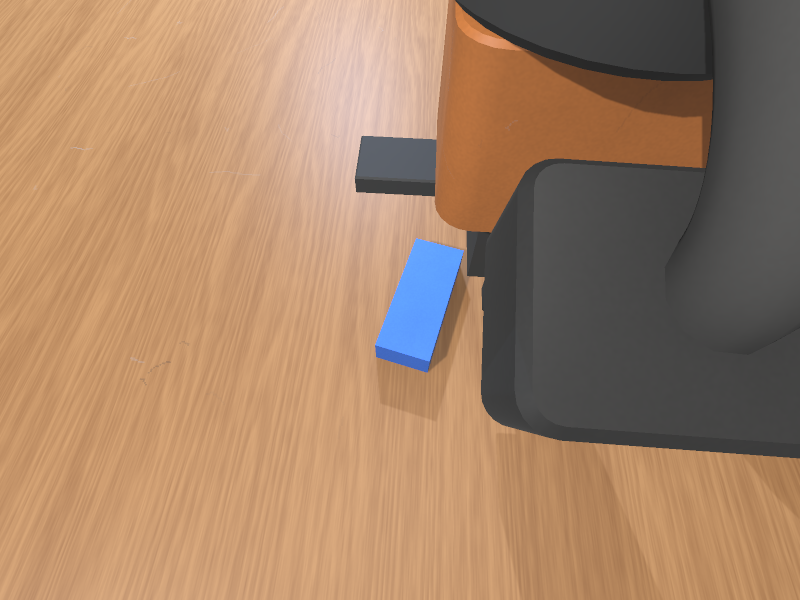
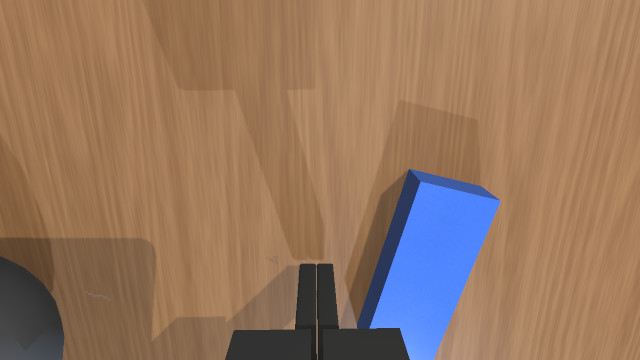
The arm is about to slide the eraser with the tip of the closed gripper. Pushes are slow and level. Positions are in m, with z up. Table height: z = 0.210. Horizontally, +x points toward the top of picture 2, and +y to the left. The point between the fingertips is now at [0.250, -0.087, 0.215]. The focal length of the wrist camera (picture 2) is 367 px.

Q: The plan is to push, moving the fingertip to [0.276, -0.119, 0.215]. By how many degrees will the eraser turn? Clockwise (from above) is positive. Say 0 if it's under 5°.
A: 20

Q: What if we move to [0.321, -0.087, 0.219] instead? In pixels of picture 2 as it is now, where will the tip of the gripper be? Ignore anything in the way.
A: [315, 8]
